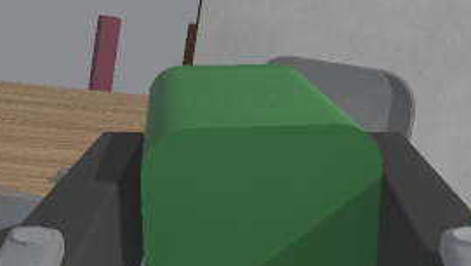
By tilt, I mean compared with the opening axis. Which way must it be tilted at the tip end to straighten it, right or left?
right
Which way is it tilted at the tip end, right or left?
left
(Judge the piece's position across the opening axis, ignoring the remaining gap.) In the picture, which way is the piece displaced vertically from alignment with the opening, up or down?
Up
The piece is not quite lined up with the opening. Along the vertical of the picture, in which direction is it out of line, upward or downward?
Upward
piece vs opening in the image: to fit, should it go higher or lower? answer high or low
low
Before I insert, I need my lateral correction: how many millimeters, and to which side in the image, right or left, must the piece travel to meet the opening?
23.8 mm, right
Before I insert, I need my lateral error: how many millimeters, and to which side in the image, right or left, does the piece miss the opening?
23.8 mm, left
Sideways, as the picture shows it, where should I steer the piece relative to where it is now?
Further right
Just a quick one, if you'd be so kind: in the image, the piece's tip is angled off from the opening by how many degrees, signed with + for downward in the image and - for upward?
-3.5°
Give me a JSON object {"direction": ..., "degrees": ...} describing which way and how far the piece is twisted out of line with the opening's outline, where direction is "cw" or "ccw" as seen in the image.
{"direction": "ccw", "degrees": 8.9}
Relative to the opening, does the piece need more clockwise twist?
Yes.
